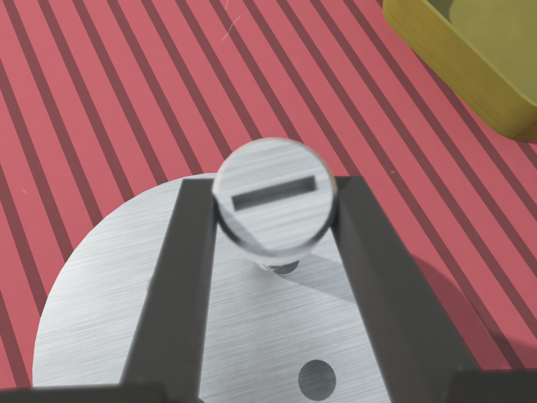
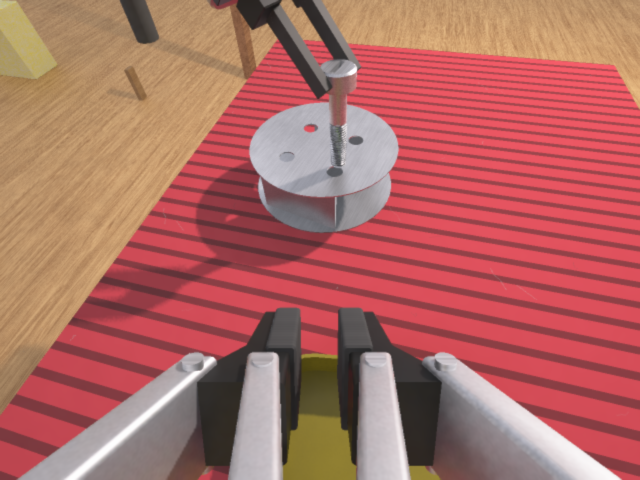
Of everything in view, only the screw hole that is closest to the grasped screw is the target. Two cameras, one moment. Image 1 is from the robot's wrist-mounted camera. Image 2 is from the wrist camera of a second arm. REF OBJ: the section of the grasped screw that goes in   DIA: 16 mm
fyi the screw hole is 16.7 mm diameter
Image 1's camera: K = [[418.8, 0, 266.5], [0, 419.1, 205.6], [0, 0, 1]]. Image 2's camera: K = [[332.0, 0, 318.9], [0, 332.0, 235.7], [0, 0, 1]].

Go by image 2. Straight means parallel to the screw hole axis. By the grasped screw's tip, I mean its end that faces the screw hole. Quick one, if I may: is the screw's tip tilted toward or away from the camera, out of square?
Toward
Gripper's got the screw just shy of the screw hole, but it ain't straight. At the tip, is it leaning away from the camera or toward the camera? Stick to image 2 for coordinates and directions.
Toward
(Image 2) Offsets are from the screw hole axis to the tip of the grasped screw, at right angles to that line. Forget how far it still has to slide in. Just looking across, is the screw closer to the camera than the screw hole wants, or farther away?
farther away
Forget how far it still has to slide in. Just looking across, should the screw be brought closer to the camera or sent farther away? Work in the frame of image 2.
closer
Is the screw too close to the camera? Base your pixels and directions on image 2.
No.
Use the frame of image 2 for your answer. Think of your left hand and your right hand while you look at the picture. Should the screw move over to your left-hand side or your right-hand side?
It should move over to the left-hand side.
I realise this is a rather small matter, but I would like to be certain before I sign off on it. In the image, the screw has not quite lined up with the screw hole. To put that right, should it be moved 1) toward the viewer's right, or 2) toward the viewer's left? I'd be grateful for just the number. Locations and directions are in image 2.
2
